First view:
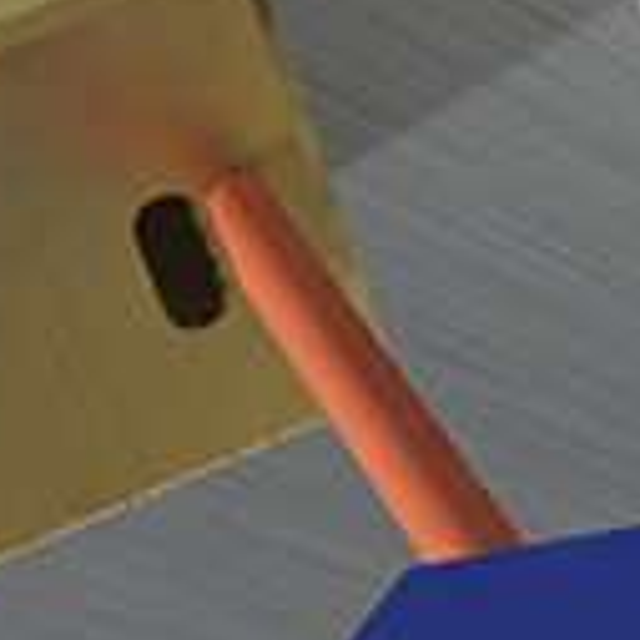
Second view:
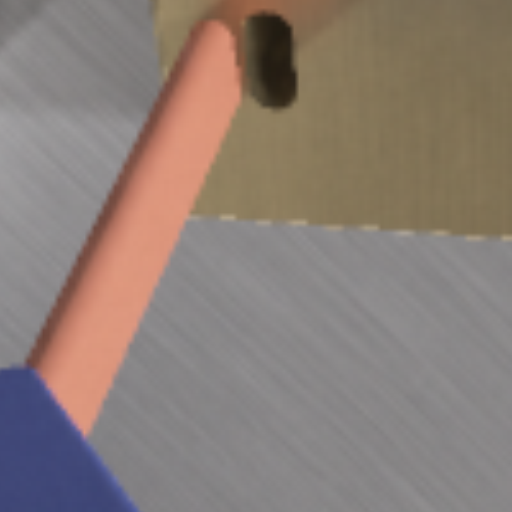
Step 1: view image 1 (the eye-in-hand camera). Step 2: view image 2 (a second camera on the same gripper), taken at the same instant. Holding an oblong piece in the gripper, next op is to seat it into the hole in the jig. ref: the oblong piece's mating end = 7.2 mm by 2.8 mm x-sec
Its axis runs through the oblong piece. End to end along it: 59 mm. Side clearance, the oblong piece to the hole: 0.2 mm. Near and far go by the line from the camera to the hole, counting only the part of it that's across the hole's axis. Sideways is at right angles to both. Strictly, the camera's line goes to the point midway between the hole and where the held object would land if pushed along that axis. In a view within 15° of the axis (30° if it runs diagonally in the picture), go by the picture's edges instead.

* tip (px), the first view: x=252, y=235
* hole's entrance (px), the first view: x=182, y=263
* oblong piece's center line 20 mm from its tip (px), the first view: x=413, y=468
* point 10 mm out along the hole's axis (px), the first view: x=245, y=382
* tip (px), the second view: x=217, y=63
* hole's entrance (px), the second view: x=270, y=61
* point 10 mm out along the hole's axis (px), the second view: x=232, y=158
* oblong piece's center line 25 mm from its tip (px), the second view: x=89, y=330
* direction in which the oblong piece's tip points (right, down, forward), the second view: [0.40, -0.70, 0.59]
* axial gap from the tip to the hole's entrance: 0.3 mm
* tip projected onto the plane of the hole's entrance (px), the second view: x=218, y=60
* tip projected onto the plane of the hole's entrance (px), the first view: x=251, y=232
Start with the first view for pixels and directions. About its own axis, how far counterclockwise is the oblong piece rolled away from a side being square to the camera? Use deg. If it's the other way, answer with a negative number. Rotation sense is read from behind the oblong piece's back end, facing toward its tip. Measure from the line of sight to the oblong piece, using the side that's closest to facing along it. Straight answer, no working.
-11
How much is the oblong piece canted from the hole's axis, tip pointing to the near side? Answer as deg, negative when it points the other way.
-1
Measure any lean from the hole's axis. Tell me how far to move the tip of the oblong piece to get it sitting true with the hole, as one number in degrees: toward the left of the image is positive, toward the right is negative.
-3°
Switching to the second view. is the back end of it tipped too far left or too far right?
left
